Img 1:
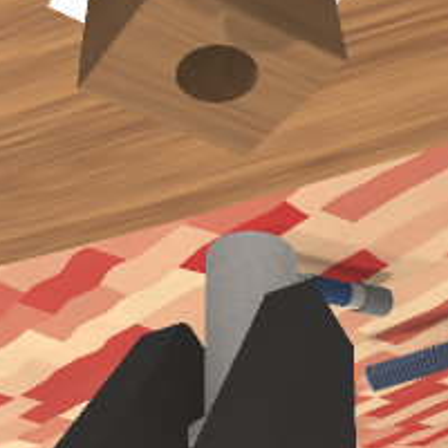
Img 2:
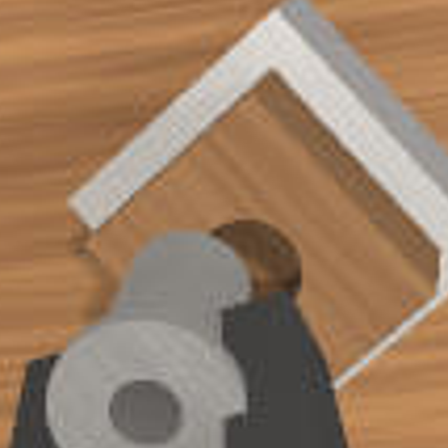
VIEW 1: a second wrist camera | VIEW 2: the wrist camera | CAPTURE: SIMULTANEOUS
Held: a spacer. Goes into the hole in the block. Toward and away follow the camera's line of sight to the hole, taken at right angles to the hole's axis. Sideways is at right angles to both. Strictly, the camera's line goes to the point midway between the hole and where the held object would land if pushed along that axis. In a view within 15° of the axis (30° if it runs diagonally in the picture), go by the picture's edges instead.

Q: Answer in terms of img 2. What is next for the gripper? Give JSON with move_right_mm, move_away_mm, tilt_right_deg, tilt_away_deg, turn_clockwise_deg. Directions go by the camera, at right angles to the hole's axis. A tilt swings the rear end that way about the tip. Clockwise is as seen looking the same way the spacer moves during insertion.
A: {"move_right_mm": 4.5, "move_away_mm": 4.4, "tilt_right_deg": -6, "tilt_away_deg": -3, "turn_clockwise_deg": 0}
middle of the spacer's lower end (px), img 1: (250, 257)
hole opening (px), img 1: (217, 74)
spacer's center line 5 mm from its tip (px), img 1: (251, 288)
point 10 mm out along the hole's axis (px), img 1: (219, 126)
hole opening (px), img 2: (248, 272)
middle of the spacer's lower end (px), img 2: (188, 288)
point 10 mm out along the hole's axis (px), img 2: (234, 295)
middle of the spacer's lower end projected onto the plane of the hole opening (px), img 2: (233, 221)
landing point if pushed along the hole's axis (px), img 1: (236, 98)
